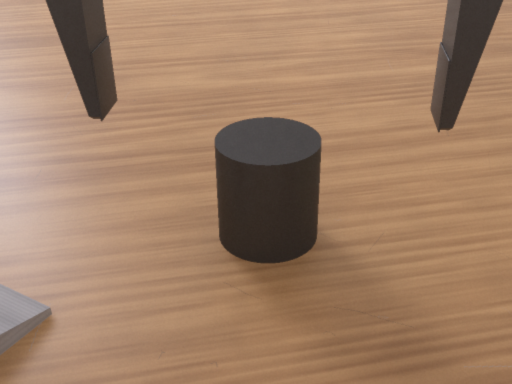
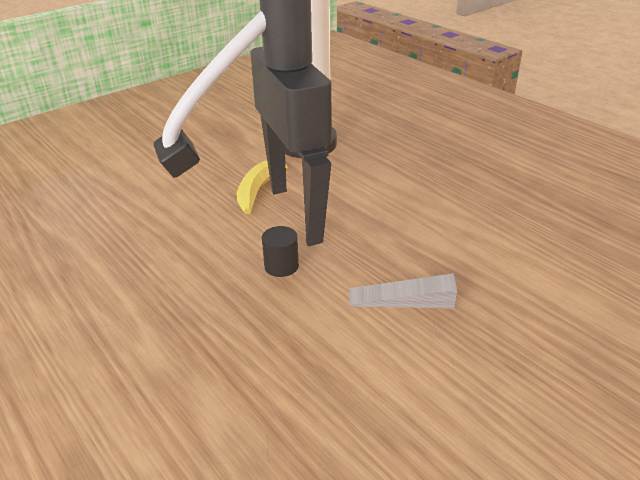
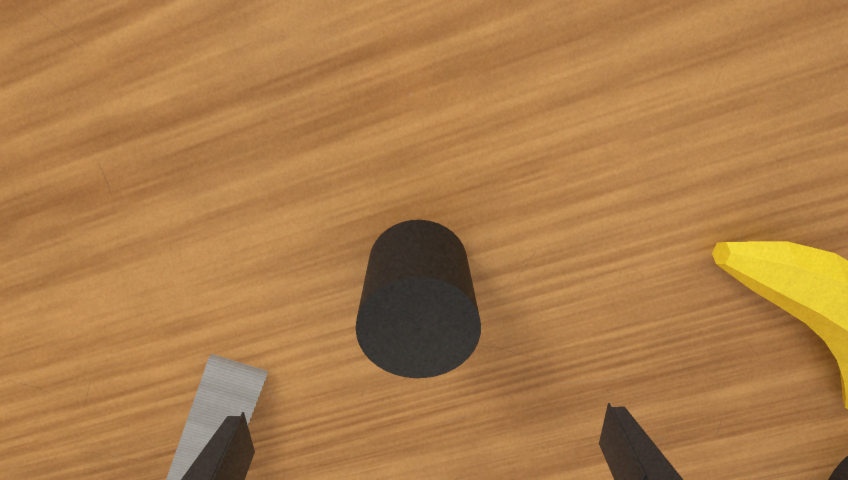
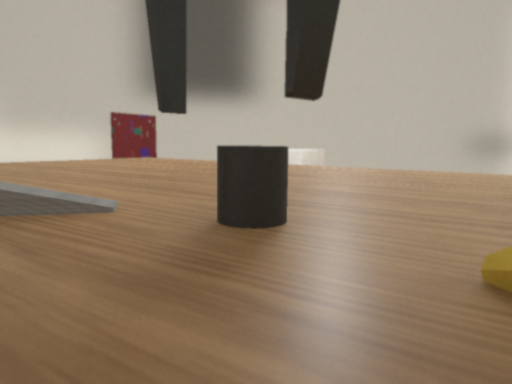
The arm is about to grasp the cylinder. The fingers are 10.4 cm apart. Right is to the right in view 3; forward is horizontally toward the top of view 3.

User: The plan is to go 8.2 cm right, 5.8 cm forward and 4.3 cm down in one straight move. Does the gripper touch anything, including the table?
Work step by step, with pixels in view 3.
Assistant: Path of the gripper's tip: (426, 428) to (675, 190)
Height above the table: 6.1 cm to 1.8 cm
After 4.9 cm, a finger hits the cylinder at (377, 340).
Answer: Yes
